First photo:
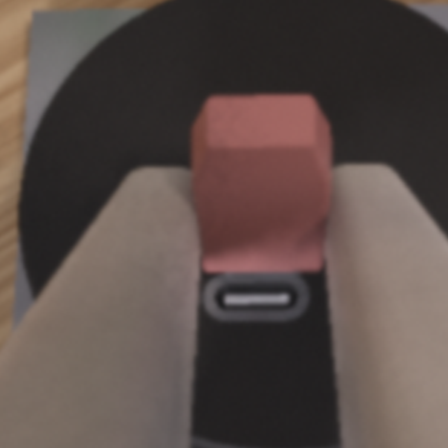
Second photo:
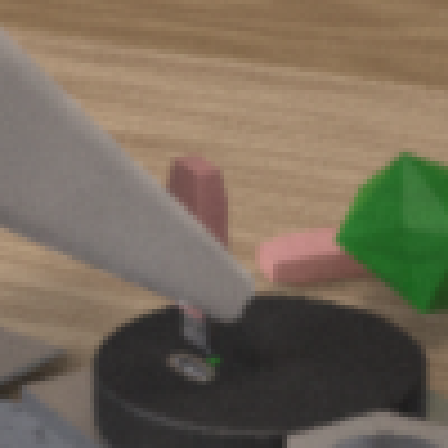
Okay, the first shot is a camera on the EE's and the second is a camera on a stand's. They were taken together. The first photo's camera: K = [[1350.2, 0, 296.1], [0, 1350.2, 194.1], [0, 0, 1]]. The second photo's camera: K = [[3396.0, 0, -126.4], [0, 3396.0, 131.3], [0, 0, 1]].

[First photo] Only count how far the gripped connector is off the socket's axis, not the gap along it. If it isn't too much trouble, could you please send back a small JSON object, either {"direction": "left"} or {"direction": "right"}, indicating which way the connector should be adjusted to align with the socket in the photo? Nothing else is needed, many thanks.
{"direction": "left"}

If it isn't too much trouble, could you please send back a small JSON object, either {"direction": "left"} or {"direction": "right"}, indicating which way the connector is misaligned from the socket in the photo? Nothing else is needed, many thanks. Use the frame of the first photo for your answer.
{"direction": "right"}

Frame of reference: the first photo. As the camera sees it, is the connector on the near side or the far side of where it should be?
the far side
